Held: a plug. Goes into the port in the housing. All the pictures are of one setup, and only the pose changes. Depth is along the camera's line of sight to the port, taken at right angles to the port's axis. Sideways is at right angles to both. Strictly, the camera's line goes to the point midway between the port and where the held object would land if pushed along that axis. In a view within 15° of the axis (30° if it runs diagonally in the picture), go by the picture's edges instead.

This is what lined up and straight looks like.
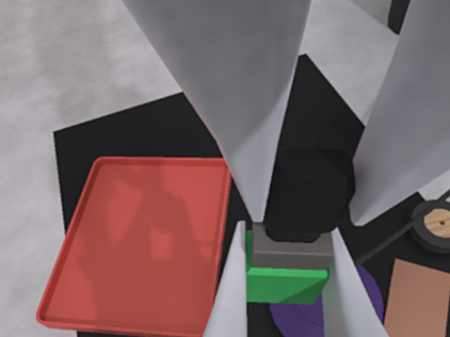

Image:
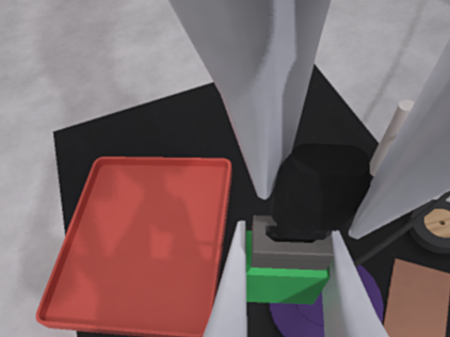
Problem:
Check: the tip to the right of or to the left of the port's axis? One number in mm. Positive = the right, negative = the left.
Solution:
2
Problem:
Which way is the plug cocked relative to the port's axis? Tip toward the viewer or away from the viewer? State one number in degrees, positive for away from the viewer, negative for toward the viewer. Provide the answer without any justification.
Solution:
0
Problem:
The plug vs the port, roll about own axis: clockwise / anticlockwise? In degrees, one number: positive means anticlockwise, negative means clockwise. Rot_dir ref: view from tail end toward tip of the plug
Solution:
-1

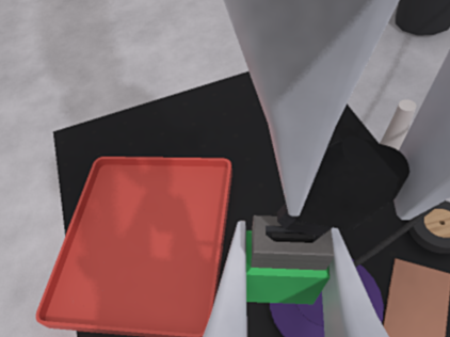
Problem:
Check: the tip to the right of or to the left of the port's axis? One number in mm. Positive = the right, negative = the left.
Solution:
2
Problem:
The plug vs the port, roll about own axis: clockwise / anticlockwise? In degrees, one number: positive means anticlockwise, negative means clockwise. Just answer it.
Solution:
0

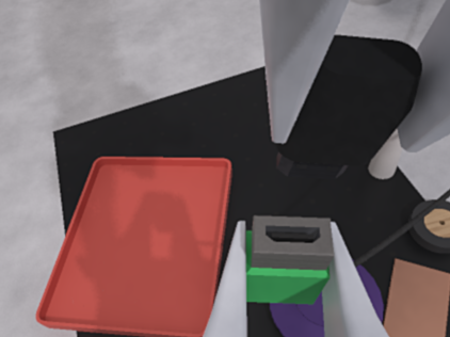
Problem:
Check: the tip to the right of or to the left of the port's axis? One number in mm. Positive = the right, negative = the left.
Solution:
-1
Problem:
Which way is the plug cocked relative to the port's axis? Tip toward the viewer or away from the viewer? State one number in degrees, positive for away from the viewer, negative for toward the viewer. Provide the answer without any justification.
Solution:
5
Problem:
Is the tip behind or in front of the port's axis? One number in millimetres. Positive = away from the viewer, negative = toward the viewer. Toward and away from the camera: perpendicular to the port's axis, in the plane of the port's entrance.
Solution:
2
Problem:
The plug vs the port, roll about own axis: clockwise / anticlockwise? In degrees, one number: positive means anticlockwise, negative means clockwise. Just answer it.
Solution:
1

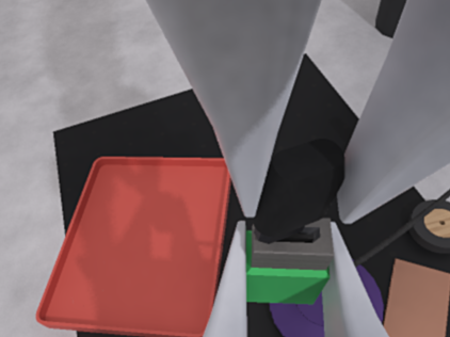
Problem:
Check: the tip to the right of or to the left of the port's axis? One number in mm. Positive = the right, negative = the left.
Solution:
-3
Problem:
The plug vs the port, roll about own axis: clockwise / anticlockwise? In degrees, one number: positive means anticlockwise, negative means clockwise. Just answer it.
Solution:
27

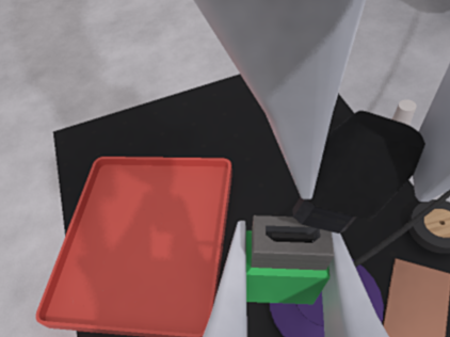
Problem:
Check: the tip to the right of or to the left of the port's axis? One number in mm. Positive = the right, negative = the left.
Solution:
5
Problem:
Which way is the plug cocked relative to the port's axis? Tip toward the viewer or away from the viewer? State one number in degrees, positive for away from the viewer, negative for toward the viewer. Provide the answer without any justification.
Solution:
-16
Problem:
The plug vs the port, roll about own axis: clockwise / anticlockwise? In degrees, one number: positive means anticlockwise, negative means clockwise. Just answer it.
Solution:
-2

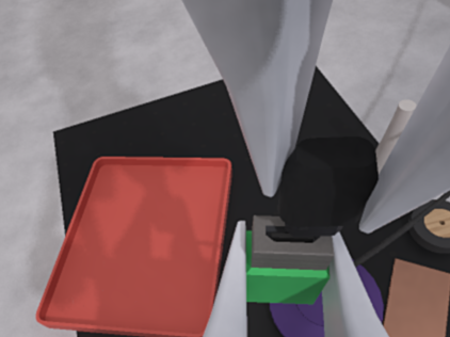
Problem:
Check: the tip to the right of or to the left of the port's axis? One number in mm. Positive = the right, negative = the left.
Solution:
4
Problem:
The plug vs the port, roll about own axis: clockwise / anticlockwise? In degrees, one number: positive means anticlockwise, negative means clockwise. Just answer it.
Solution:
2

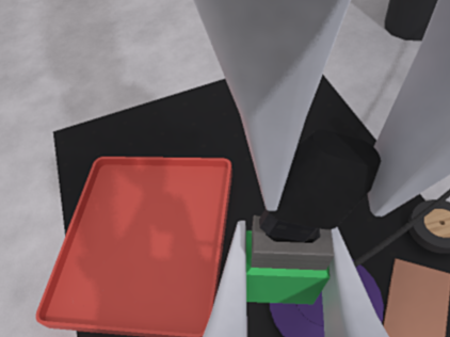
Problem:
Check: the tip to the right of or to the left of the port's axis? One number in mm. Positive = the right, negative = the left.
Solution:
-2
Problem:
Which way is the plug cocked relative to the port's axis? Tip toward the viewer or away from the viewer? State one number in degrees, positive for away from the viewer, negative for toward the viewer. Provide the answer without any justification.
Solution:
-13
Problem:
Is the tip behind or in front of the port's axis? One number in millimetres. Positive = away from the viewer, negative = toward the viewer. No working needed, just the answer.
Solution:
-2
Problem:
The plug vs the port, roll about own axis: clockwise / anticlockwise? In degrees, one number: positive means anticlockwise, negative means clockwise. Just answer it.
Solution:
1
